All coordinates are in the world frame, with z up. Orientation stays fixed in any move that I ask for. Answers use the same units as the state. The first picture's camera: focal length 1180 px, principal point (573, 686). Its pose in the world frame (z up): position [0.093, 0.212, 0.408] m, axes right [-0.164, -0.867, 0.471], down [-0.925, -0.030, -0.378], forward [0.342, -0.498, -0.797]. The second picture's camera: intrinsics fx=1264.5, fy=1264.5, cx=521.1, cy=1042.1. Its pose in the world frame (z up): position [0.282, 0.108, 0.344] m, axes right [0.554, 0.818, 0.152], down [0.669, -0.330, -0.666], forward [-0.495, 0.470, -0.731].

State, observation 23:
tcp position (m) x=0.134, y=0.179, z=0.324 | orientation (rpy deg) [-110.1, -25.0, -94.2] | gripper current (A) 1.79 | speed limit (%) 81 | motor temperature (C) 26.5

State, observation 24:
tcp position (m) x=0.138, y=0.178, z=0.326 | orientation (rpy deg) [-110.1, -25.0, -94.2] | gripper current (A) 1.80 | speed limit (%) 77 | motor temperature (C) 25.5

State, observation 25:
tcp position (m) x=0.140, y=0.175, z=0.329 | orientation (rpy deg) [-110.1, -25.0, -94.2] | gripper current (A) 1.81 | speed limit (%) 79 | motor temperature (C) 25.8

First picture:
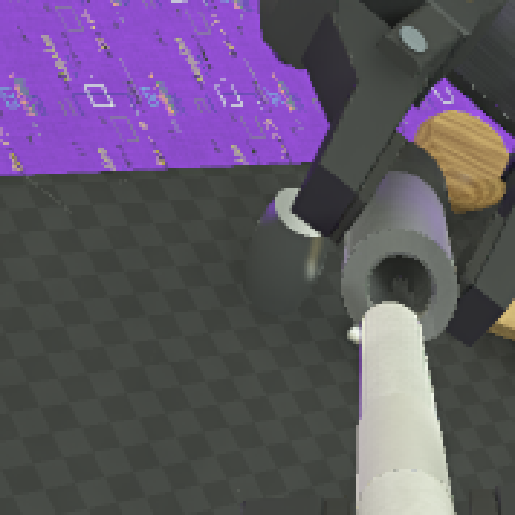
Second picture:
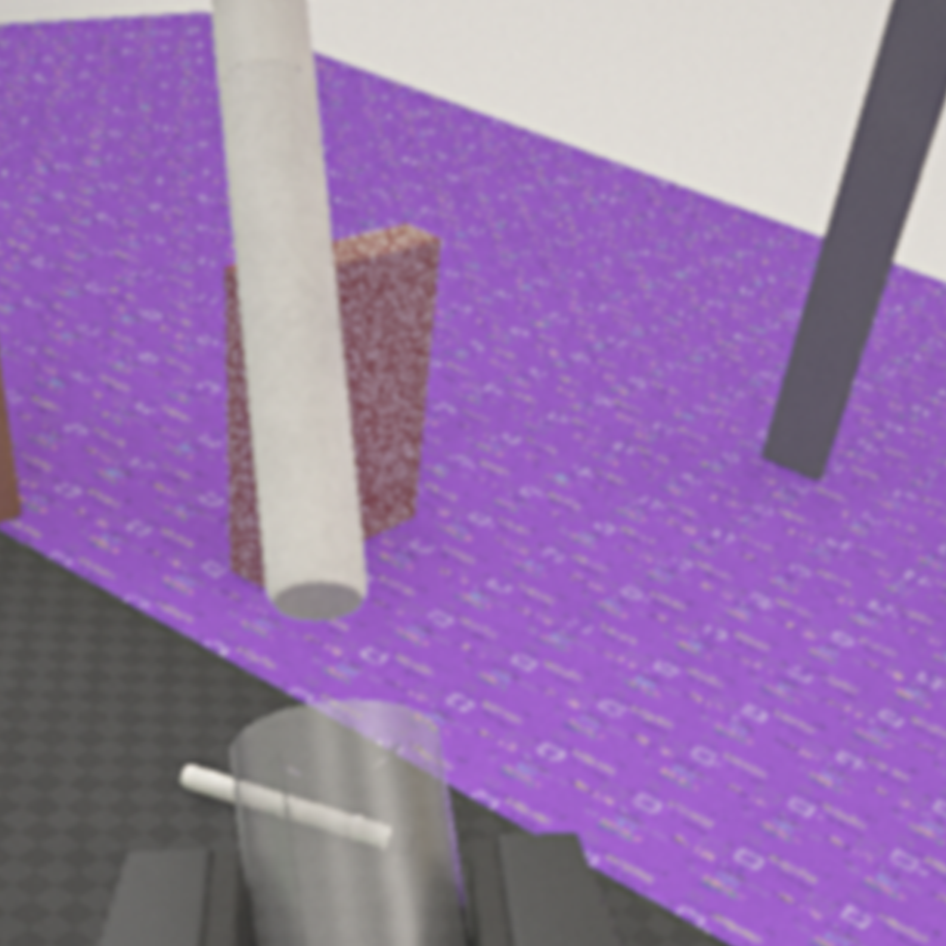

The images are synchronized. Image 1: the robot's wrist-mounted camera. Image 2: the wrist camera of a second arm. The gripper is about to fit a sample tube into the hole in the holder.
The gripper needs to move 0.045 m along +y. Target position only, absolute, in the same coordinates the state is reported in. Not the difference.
x=0.140, y=0.220, z=0.329

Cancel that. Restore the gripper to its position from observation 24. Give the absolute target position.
x=0.138, y=0.178, z=0.326
